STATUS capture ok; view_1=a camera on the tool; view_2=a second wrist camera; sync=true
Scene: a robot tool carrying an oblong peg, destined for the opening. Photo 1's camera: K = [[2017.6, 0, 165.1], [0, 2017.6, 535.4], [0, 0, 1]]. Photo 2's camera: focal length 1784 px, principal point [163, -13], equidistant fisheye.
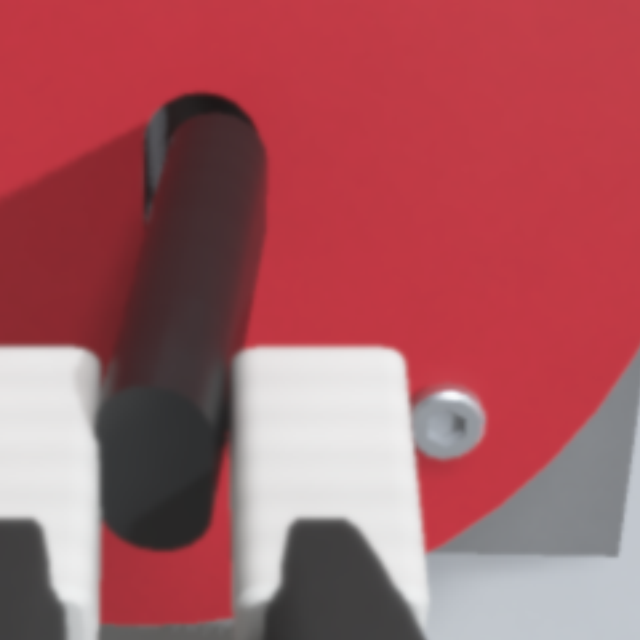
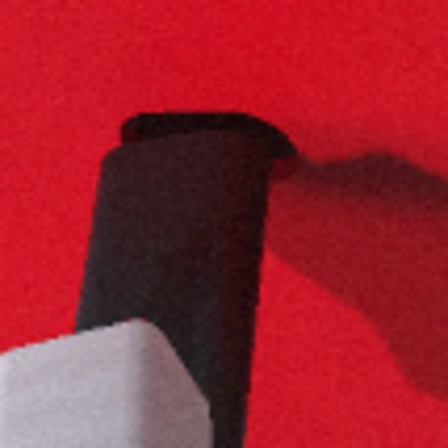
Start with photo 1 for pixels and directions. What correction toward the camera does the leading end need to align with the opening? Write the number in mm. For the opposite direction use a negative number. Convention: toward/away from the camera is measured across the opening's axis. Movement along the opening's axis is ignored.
-0.4

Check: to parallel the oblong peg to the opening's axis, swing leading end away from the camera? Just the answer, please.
yes

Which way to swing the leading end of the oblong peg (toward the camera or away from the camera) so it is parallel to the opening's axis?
away

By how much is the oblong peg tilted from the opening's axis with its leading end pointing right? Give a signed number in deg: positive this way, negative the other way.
5

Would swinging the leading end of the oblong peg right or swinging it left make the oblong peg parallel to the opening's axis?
left
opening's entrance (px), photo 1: [201, 185]
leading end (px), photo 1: [217, 193]
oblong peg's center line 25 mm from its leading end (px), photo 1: [160, 445]
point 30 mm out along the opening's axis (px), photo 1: [185, 413]
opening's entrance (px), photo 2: [207, 149]
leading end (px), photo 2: [185, 165]
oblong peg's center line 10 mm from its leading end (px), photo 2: [167, 306]
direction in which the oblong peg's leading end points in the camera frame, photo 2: [0.11, -0.77, 0.63]
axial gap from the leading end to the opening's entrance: 2.1 mm
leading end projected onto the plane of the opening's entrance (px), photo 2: [195, 138]
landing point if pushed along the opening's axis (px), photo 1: [217, 180]

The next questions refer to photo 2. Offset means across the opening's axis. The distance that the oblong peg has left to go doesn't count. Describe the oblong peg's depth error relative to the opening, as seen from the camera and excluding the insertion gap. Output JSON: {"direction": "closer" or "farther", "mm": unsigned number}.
{"direction": "closer", "mm": 0.6}

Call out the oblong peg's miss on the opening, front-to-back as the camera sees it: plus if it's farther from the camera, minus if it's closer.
-0.6 mm
